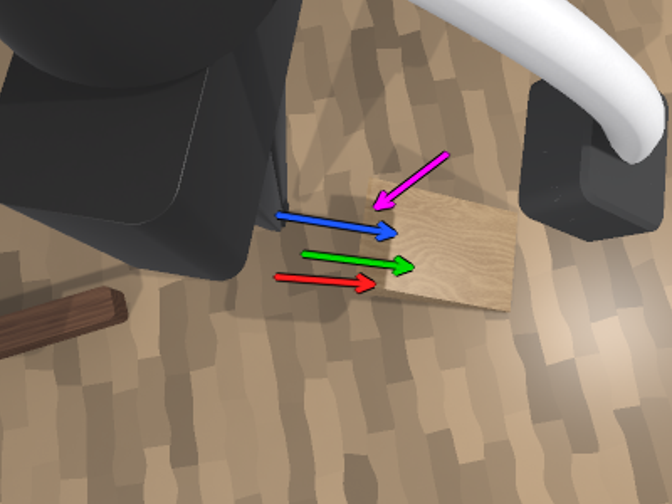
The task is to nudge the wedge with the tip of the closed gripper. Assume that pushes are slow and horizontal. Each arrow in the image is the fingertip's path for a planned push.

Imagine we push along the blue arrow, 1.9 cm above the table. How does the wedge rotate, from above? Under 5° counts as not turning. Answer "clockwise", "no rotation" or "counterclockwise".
no rotation
